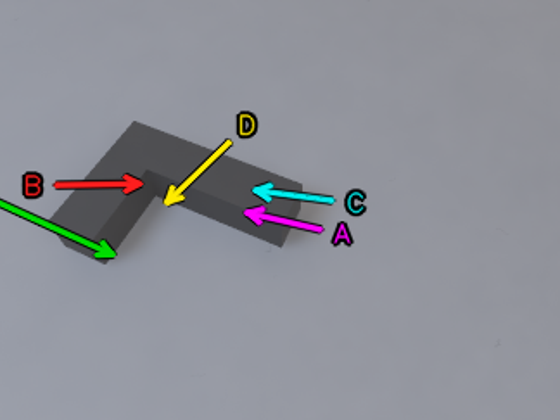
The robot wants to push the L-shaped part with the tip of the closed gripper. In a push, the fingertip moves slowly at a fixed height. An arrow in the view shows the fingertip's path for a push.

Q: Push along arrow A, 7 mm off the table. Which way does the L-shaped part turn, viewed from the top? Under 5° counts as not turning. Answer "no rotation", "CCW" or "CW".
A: no rotation
